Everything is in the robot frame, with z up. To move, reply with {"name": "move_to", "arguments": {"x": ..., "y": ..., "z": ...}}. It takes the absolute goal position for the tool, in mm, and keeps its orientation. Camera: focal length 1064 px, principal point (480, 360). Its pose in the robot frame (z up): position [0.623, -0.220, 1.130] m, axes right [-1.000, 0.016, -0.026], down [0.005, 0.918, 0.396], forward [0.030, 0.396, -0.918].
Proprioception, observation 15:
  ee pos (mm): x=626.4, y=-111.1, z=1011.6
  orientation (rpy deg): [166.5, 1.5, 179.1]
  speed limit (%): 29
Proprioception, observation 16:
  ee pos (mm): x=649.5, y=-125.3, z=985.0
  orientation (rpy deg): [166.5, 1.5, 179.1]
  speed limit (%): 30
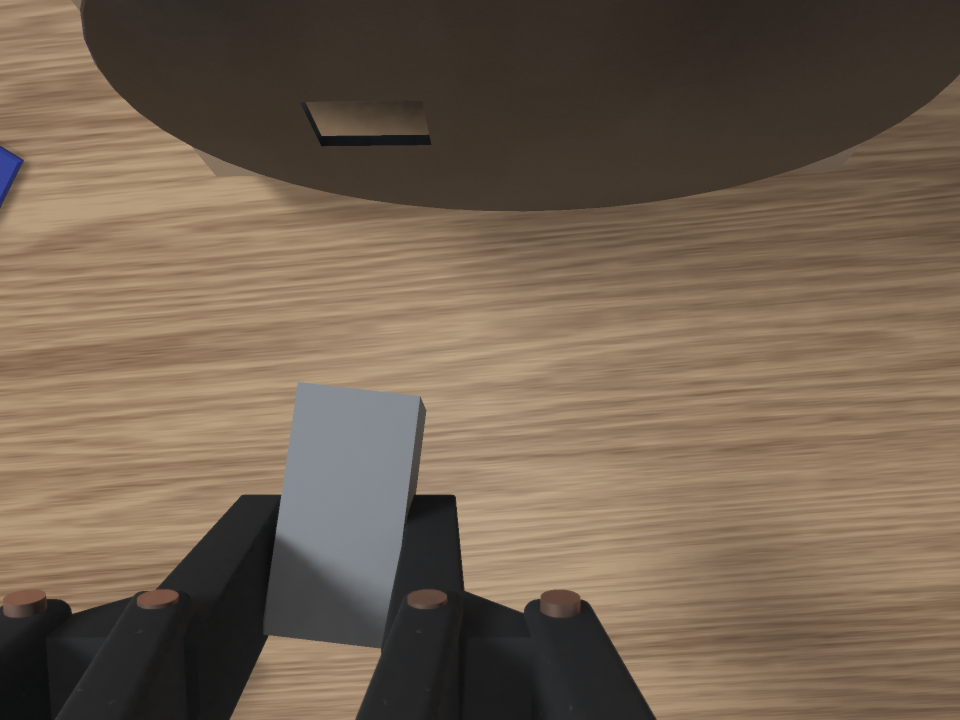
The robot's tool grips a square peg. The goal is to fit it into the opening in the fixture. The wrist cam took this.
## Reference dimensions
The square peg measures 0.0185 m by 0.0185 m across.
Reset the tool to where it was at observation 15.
{"name": "move_to", "arguments": {"x": 626.4, "y": -111.1, "z": 1011.6}}
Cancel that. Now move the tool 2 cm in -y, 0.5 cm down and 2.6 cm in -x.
{"name": "move_to", "arguments": {"x": 623.5, "y": -145.3, "z": 980.0}}
